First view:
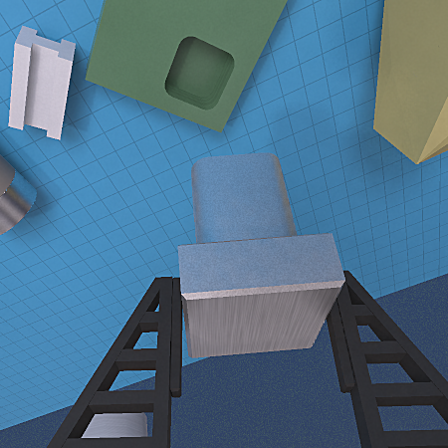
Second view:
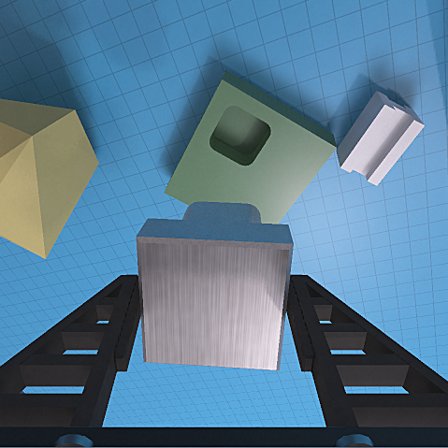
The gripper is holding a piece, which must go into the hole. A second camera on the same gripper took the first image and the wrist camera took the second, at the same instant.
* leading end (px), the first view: (234, 187)
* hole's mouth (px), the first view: (199, 75)
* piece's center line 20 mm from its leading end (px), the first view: (243, 243)
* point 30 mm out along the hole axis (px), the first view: (210, 106)
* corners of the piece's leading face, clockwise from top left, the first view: (190, 158), (282, 151), (271, 212), (193, 218)
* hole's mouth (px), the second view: (239, 137)
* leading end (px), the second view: (222, 238)
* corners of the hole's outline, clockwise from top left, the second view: (229, 101), (275, 128), (248, 169), (205, 145)
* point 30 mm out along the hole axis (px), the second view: (233, 163)
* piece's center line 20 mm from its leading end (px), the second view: (218, 264)
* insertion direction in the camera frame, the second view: [0.13, -0.61, 0.78]
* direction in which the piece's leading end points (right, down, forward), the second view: [0.07, -0.42, 0.91]
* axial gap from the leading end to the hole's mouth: 85.2 mm
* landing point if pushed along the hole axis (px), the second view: (242, 138)
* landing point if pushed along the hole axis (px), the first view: (196, 74)

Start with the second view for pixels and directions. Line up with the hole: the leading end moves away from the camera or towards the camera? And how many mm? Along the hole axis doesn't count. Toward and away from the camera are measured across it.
0.2 mm towards

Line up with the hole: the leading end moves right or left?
left

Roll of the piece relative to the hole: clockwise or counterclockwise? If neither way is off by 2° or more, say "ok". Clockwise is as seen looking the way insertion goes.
counterclockwise

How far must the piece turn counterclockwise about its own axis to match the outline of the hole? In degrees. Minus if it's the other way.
-27.6

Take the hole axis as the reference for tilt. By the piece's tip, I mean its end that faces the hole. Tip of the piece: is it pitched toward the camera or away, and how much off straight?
Away, 13.8°
